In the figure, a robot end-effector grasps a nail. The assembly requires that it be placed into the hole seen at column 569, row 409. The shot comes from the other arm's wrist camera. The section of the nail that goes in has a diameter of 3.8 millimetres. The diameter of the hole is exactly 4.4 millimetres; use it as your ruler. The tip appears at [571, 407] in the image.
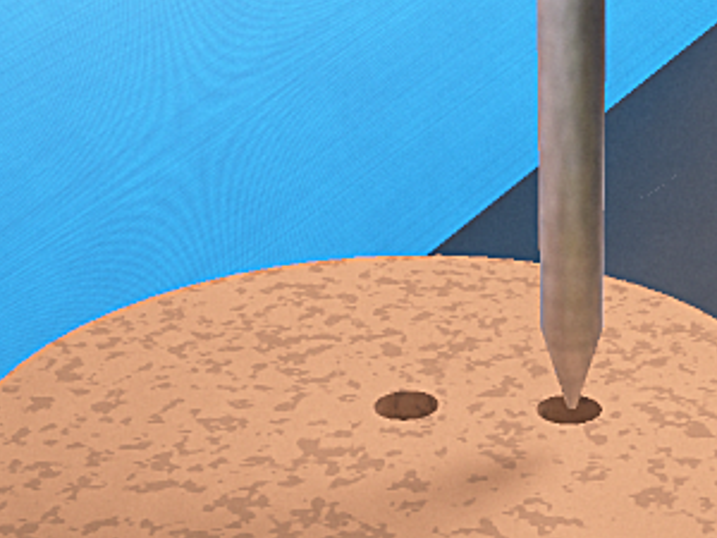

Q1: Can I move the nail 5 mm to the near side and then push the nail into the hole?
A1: Not yet. That move goes the wrong way. Tilt the nail's back end 5 degrees to the far side, pivoting on its tip. Shift the nail 5 mm to the far side. Then push it straight in.
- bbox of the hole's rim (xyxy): [536, 394, 601, 424]
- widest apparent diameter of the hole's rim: 65 px
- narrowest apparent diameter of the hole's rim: 30 px
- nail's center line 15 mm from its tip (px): [571, 185]
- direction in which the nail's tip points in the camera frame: [0.00, 0.90, 0.43]
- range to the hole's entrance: 9.4 cm
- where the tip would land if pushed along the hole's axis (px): [571, 445]
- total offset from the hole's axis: 5 mm
